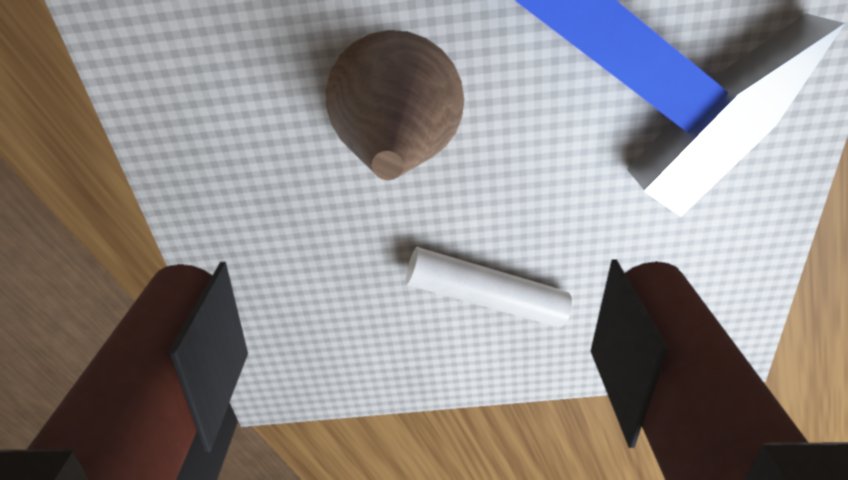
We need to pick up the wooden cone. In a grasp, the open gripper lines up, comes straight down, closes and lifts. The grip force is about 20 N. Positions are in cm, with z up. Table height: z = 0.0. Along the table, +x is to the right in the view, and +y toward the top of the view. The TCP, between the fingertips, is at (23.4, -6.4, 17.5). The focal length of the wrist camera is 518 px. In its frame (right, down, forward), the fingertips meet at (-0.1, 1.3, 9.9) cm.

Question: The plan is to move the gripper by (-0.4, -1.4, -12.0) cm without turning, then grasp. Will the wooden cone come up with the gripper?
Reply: Yes.

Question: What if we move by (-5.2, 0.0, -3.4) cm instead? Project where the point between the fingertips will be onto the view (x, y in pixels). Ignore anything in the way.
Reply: (209, 220)

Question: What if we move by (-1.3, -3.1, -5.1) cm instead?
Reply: (378, 281)

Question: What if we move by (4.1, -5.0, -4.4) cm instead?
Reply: (551, 342)
